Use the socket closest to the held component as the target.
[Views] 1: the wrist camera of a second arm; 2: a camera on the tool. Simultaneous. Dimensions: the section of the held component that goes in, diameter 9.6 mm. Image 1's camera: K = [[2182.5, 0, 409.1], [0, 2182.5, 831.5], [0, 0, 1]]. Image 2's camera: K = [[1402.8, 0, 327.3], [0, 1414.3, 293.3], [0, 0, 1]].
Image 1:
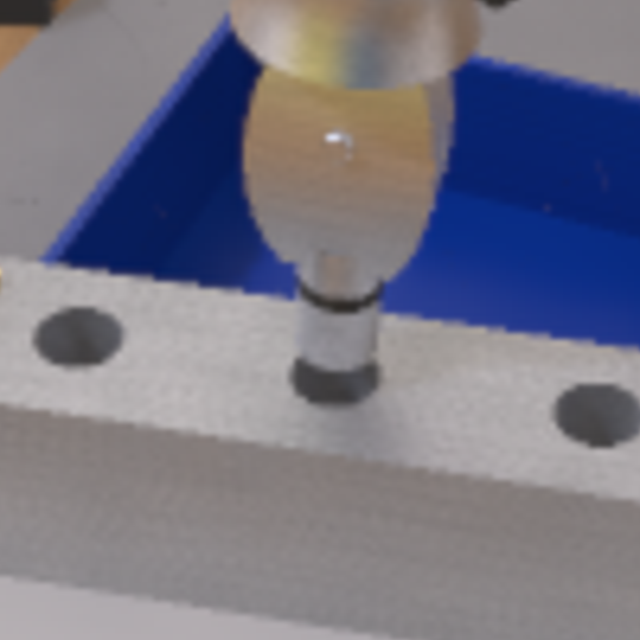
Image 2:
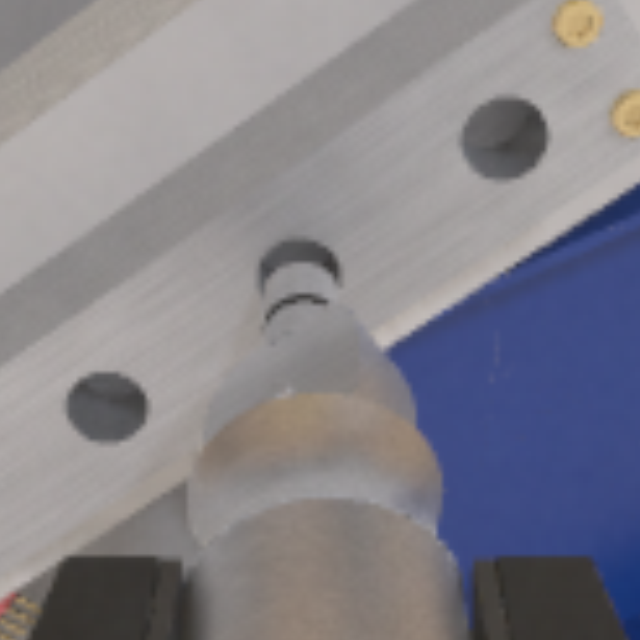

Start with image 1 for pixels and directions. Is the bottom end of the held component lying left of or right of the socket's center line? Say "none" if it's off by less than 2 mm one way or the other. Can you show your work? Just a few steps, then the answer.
Tip at (336, 346), socket at (335, 375)
Gap along the axis ≈ 4.4 mm
Pushed straight in, it lands at (337, 374)
Its miss has a component of 1.5 px right
Scale that way ≈ 8.49 px/mm
Offset = 1.5 / 8.49 = 0.2 mm
Answer: none

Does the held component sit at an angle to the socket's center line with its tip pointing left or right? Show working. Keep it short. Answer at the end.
Tip at (336, 346)
30 mm back along its center line: (350, 118)
If it were straight, that would be at (332, 125)
The difference has a component of 18.1 px right
At about 9.49 px/mm, that's 18.1 / 9.49 = 1.9 mm
Its back end leans asin(1.9 / 30) = 4° that way, so its tip points left
Answer: left

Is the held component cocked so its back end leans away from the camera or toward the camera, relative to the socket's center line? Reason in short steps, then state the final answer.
Tip at (336, 346)
30 mm back along its center line: (350, 118)
If it were straight, that would be at (332, 125)
The difference has a component of 7.5 px away from the camera
At about 5.82 px/mm, that's 7.5 / 5.82 = 1.3 mm
Its back end leans asin(1.3 / 30) = 2° that way, so its tip points toward the camera
Answer: away
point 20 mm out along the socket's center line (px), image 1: (333, 237)
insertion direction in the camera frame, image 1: [-0.01, 0.59, 0.81]
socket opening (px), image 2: (299, 278)
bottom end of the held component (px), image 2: (300, 294)
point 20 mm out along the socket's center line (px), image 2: (306, 350)
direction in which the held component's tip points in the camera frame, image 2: [-0.05, -0.49, 0.87]
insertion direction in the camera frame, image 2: [-0.06, -0.42, 0.90]
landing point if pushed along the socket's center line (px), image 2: (299, 279)
